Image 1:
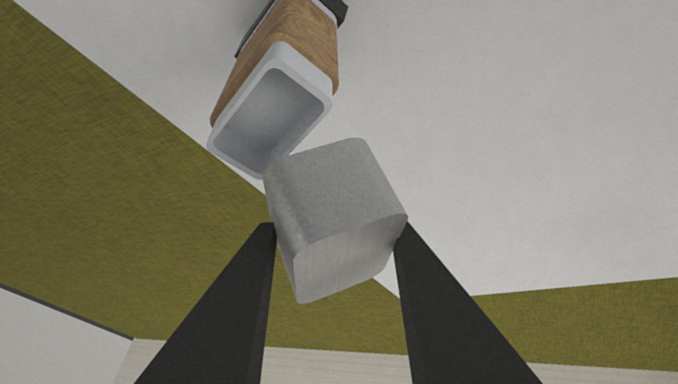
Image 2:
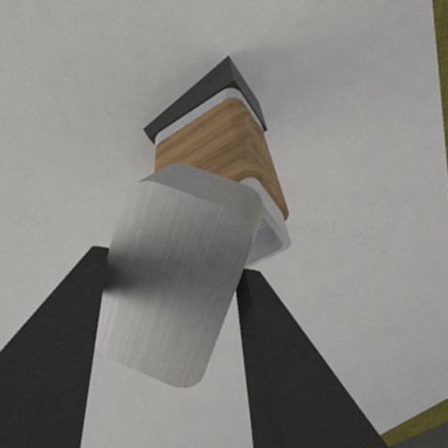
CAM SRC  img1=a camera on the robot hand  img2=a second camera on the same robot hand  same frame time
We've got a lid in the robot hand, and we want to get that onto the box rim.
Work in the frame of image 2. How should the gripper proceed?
Swing the lid's back end 14 deg to the right and 25 deg away from the viewer, pivoting on its leading end. Turn it 41 deg clockwise, as seen from its back end. Shift the lid 9.0 mm to the right and 16.2 mm away from the viewer. Then push it straight on.
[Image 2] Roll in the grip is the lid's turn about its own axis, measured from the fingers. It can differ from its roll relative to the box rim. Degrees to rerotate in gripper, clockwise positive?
-4°
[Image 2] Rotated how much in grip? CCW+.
-4°
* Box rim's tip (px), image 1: (267, 126)
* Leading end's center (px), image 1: (315, 194)
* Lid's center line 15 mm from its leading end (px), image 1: (336, 240)
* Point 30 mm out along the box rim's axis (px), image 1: (250, 195)
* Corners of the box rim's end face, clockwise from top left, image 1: (273, 53), (337, 103), (262, 183), (202, 147)
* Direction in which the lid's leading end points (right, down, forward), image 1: [-0.38, -0.80, 0.46]
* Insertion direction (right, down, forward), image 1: [-0.02, -0.65, 0.76]
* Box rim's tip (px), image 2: (223, 252)
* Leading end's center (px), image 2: (190, 253)
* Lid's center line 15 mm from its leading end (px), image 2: (173, 277)
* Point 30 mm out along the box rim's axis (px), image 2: (234, 336)
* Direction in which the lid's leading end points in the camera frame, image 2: [0.27, -0.29, 0.92]
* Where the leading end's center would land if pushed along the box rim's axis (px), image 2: (188, 213)
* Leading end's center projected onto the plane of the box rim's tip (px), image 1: (317, 160)
